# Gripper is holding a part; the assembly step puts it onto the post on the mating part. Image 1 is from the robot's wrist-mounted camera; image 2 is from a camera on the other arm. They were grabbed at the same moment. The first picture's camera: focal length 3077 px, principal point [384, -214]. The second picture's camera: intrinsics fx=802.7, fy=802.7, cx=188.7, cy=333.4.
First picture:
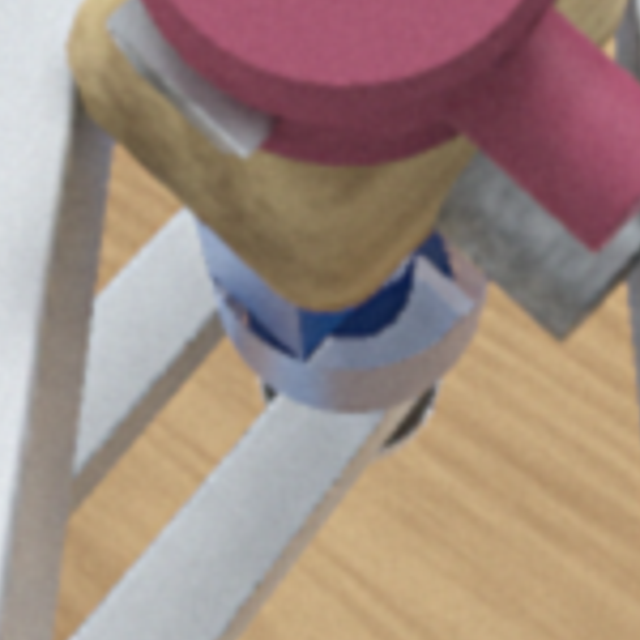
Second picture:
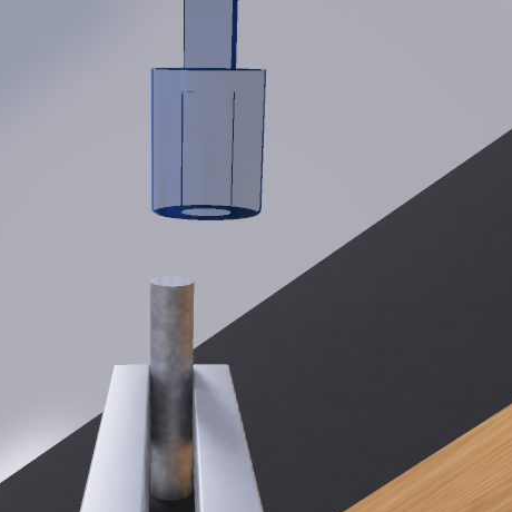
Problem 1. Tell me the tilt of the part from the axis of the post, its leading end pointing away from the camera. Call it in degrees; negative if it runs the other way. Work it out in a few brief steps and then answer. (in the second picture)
If it were straight, the part would be seen about 82° from end-on
It's seen about 82° from end-on
Its rear end leans 82 - 82 = 0°
So: 0

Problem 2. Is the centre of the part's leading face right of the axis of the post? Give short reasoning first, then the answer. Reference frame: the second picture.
Leading end at [206, 212], post at [172, 281]
Gap along the axis ≈ 10.1 mm
Pushed straight on, it lands at [204, 289]
Its miss has a component of 32.8 px right
Scale that way ≈ 7.49 px/mm
Offset = 32.8 / 7.49 = 4.4 mm
So: yes

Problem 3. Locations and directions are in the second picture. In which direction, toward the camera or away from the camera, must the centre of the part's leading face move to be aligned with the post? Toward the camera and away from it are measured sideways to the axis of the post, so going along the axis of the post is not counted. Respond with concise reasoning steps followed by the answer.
Leading end at [206, 212], post at [172, 281]
Gap along the axis ≈ 10.1 mm
Pushed straight on, it lands at [204, 289]
Its miss has a component of 7.5 px toward the camera
Scale that way ≈ 1.75 px/mm
Offset = 7.5 / 1.75 = 4.3 mm
So: away
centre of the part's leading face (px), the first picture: [351, 277]
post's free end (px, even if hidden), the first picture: [347, 195]
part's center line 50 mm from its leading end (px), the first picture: [348, 54]
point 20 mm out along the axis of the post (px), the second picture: [172, 129]
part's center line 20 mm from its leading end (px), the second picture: [209, 45]
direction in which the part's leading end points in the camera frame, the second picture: [-0.01, 0.96, 0.29]
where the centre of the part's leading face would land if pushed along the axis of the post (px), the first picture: [351, 306]
